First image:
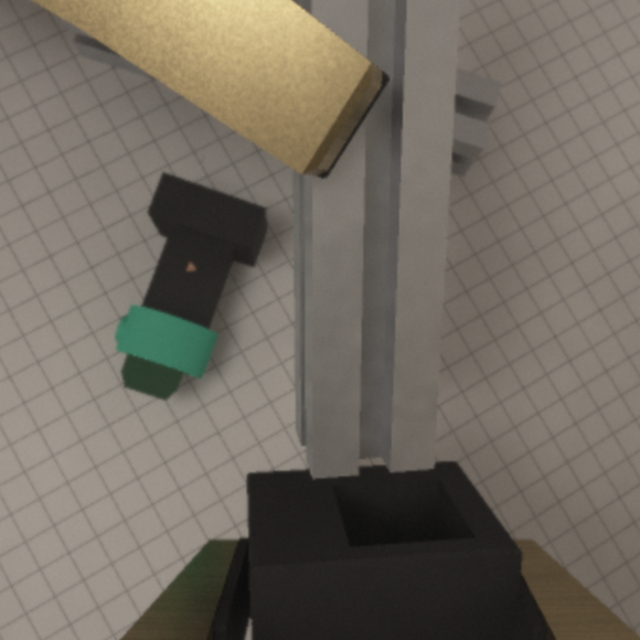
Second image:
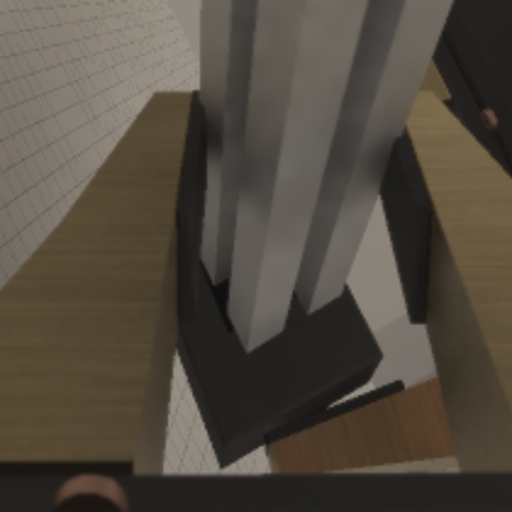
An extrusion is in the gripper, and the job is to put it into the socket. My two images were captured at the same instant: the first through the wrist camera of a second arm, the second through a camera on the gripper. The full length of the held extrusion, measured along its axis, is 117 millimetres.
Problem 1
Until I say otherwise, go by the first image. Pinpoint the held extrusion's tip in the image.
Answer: (360, 447)

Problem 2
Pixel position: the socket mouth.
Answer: (398, 509)

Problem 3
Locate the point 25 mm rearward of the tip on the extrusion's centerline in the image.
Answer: (363, 307)

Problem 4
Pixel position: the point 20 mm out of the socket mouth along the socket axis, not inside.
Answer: (402, 405)

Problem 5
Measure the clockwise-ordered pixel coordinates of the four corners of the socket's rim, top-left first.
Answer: (331, 485), (439, 479), (475, 537), (349, 547)

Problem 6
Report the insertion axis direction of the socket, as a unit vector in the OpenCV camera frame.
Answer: [-0.01, 0.96, 0.29]

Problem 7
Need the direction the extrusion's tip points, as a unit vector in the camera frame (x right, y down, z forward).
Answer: [-0.01, 0.96, 0.29]

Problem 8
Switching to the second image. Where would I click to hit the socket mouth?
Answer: (254, 255)

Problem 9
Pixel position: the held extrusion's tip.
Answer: (267, 271)

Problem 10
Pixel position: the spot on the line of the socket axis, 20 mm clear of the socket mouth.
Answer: (259, 217)

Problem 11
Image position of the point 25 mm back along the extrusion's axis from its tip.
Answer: (277, 220)

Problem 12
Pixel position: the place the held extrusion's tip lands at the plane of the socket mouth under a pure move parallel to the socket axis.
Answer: (264, 292)

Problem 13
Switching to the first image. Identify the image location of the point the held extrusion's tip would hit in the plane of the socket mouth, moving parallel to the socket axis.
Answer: (359, 508)

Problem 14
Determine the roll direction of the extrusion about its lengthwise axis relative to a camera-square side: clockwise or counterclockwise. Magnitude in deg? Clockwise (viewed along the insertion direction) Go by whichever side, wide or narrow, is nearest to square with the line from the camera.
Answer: 14° counterclockwise

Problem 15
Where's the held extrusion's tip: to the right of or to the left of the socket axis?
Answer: Left

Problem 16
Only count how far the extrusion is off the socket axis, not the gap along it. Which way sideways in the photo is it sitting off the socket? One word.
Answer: left

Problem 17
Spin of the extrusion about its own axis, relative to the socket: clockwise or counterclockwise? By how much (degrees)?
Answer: 3° counterclockwise

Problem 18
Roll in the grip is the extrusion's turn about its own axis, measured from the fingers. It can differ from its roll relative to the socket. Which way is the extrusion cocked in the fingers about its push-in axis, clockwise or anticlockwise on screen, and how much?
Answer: anticlockwise, 29°

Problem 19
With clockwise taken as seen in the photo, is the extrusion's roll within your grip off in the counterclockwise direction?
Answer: Yes

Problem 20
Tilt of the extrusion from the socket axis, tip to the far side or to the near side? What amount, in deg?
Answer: 0°

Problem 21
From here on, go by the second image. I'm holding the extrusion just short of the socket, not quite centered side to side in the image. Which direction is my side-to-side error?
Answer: Rightward.
